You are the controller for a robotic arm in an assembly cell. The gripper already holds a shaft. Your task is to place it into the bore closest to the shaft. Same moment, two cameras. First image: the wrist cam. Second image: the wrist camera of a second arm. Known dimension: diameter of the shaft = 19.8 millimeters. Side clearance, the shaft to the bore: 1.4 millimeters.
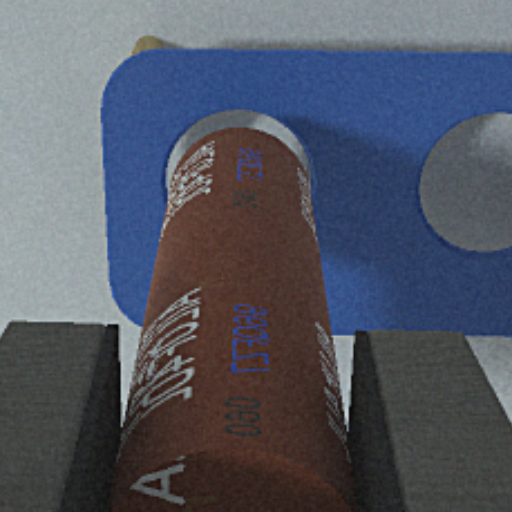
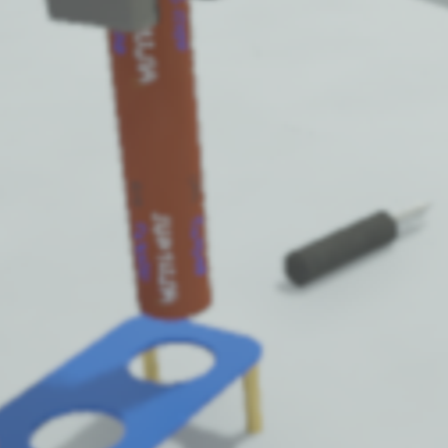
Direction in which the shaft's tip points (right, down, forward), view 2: [0.01, 0.82, 0.57]

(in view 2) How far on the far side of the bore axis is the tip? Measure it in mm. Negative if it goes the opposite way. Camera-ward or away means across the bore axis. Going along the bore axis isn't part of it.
-2

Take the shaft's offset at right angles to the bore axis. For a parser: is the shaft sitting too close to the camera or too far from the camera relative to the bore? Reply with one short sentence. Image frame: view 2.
It is too close to the camera.
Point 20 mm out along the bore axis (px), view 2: [163, 291]
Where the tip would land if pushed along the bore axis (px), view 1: [240, 161]
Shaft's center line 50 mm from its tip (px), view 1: [236, 335]
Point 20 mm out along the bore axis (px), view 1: [237, 226]
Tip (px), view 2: [175, 303]
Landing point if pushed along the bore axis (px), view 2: [181, 362]
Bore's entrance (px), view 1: [238, 184]
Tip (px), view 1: [239, 197]

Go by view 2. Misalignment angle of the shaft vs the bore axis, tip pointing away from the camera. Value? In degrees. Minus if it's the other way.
1
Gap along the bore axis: 18 mm

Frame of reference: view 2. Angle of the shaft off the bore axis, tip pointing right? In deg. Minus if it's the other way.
-1
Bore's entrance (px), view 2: [171, 358]
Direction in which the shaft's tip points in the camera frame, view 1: [-0.01, -0.46, 0.89]
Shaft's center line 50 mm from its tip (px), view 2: [157, 112]

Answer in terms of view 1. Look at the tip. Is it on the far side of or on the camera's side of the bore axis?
Camera's side

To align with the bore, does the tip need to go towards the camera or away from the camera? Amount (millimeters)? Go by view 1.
Away, 4 mm
